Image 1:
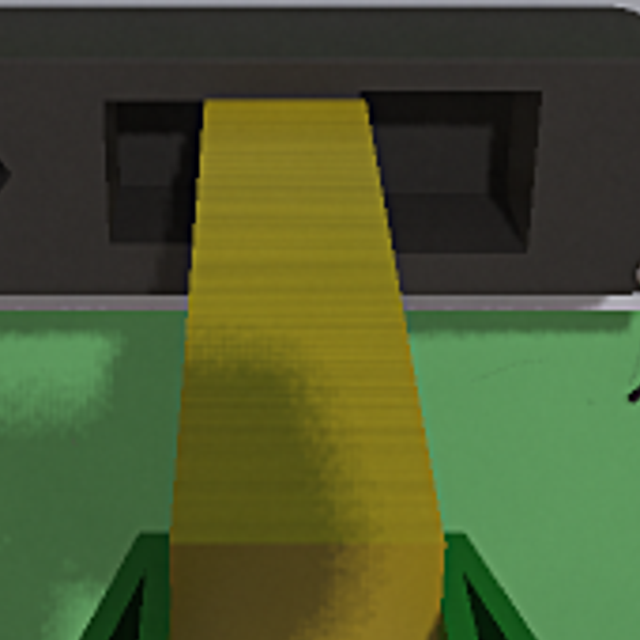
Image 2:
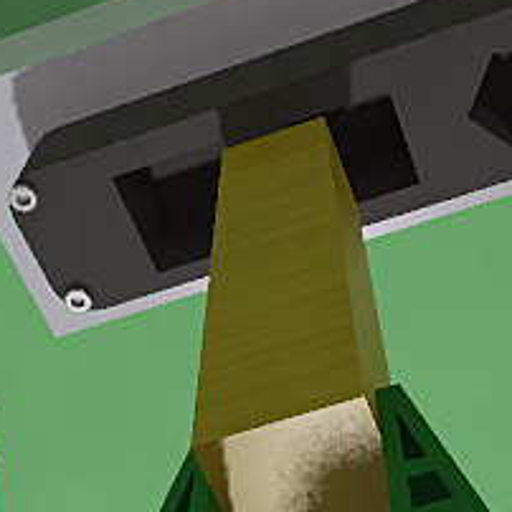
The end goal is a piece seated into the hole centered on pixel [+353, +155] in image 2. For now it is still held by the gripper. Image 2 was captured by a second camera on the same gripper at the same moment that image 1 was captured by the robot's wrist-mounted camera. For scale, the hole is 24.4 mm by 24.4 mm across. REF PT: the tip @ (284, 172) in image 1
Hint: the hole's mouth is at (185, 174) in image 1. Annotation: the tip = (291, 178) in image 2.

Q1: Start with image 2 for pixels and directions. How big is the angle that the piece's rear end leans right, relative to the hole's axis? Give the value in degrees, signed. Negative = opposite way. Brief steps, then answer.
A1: Tip at (291, 178)
50 mm back along its center line: (297, 301)
If it were straight, that would be at (297, 304)
The difference has a component of 0.5 px right
At about 5.57 px/mm, that's 0.5 / 5.57 = 0.1 mm
Its rear end leans asin(0.1 / 50) = 0° that way
So: 0
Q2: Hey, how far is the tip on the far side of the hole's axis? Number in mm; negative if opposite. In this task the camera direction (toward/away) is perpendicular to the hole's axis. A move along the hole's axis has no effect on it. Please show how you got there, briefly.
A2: Image 2: tip at (291, 178), hole at (353, 155)
Image 1: tip at (284, 172), hole at (185, 174)
Let g be the gap along the axis, d the offset away from image 2's camera, and s the offset to the right in image 2
s ≈ -14.7 mm
In image 2 it looks 2.5 mm out along the axis: 0.44 g + 0.9 d + 0.07 s = 2.5
In image 1 it looks -1.7 mm out along the axis: 0.45 g - 0.89 d - 0.11 s = -1.7
Solving: g = 0.2 mm, d = 3.8 mm
So: 3.8
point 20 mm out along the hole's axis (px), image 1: (179, 238)
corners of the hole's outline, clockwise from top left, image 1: (102, 101), (265, 101), (264, 244), (109, 244)
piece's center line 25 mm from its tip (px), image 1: (287, 255)
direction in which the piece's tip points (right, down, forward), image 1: [0.00, -0.41, 0.91]
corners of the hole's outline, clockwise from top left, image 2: (284, 125), (388, 90), (420, 183), (320, 215)
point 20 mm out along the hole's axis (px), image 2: (361, 196)
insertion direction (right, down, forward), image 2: [0.00, -0.40, 0.92]
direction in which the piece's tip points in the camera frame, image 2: [0.00, -0.39, 0.92]
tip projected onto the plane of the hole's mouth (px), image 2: (291, 177)
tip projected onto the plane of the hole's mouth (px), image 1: (284, 171)
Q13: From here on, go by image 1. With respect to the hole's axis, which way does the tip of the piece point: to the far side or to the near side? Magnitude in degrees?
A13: 1° to the near side
